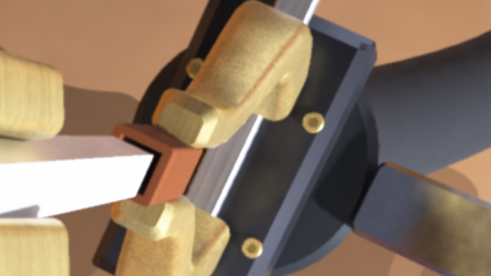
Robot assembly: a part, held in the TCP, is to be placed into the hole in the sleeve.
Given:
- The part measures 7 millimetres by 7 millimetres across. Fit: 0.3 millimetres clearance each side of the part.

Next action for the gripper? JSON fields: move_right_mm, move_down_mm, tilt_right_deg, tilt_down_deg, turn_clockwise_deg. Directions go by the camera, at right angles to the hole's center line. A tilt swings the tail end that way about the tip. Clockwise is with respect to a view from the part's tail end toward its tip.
{"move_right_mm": -0.1, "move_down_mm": -0.1, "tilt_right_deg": 0, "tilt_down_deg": 0, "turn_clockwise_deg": 0}
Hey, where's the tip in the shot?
[124, 166]
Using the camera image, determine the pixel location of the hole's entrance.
[132, 165]
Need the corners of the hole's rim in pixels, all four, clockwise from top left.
[121, 133], [162, 153], [143, 196], [102, 176]
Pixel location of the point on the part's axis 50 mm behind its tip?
[17, 176]
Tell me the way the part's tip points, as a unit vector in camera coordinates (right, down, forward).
[0.25, -0.13, 0.96]
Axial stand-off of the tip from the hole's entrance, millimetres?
Hard to tell when looking along the axis: about 0 to 9 mm. A look from the side would help.
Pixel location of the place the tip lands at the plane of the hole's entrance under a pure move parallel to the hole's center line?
[133, 165]
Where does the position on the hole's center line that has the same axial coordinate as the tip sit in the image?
[123, 165]
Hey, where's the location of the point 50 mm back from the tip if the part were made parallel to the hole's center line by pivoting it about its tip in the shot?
[16, 176]
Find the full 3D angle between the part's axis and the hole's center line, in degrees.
0°
